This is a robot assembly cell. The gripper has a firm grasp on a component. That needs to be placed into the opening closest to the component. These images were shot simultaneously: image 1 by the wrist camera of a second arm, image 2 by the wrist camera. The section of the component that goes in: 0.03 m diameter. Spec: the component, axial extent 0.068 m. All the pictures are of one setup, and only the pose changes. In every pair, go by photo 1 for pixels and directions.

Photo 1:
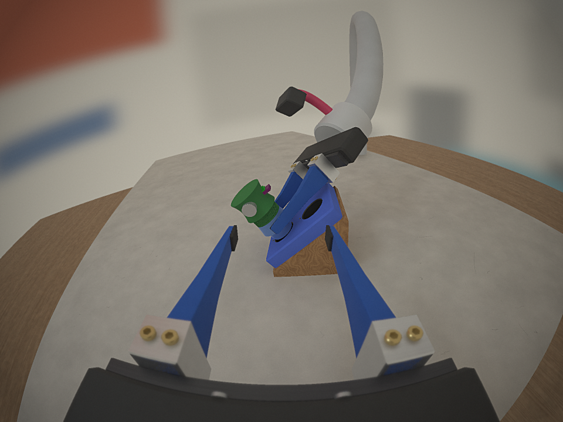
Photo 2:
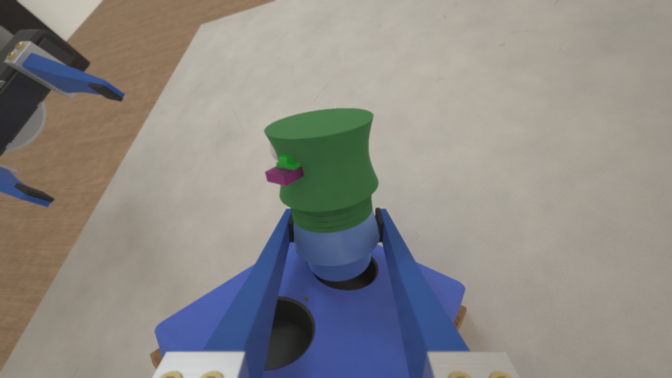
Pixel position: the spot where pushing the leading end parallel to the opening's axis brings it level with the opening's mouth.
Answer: (284, 232)

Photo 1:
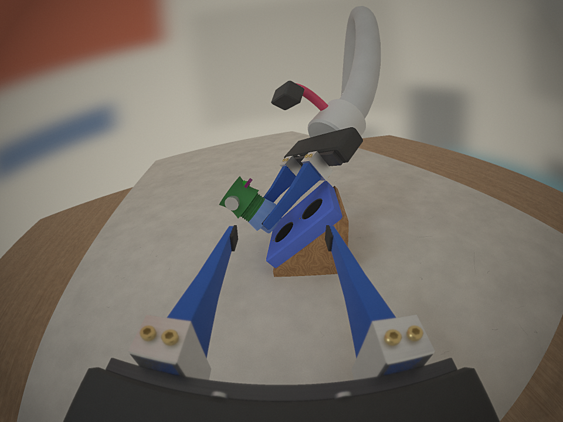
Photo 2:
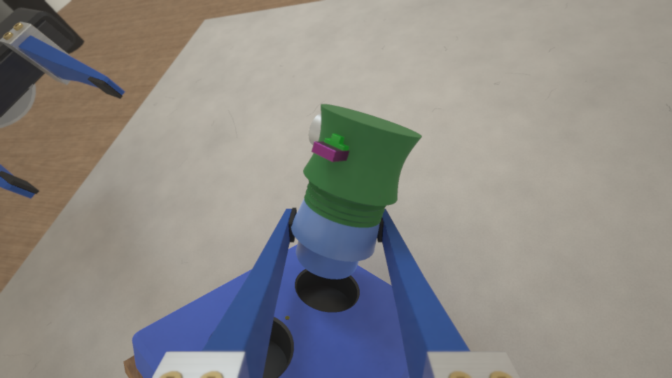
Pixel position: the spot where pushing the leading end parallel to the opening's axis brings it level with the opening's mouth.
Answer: (284, 232)

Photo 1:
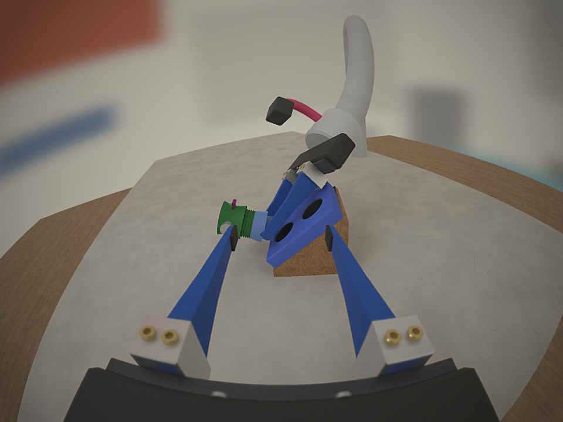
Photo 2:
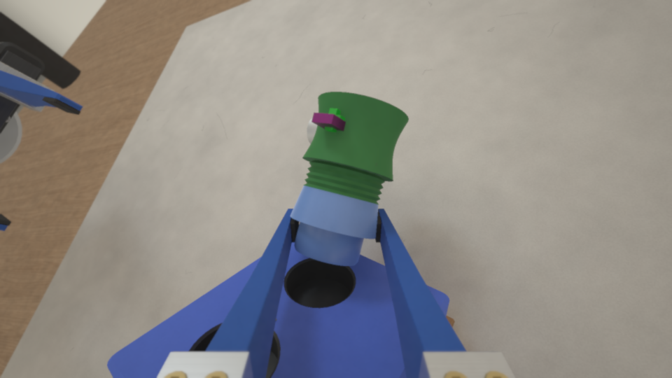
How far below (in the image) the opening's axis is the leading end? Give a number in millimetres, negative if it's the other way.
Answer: 4.9
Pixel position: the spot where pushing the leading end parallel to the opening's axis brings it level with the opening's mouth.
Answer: (280, 234)

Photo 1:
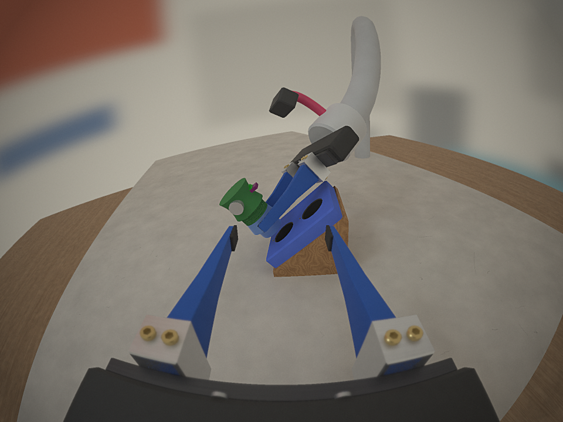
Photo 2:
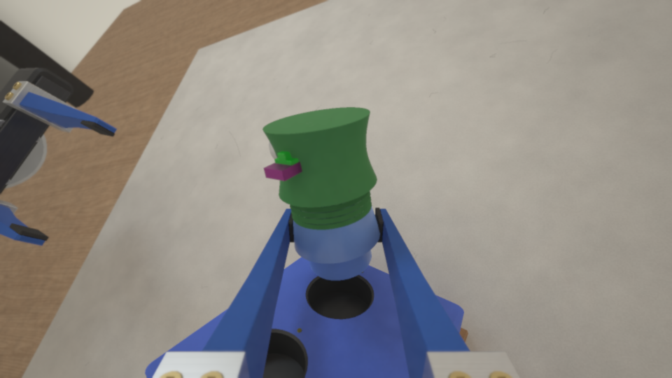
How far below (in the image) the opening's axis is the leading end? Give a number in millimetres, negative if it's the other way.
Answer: 6.4
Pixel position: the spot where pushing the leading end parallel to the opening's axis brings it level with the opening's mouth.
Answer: (280, 235)

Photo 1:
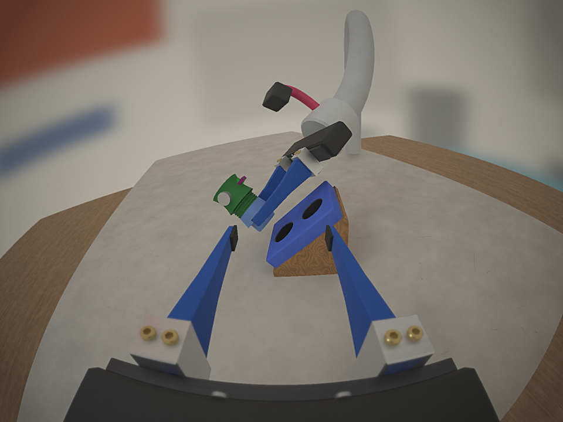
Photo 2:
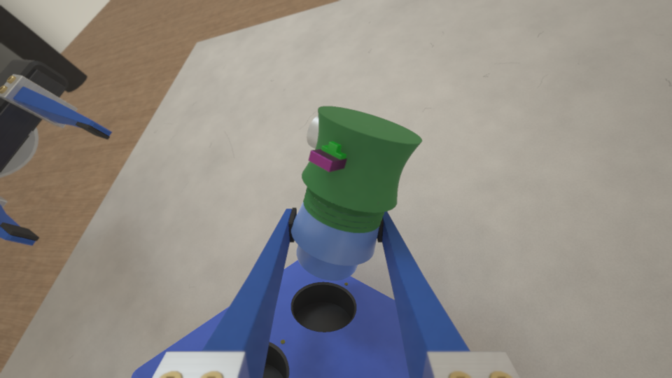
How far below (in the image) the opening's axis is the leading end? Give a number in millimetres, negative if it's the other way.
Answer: 5.0
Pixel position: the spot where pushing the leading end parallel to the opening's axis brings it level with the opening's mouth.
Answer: (281, 235)
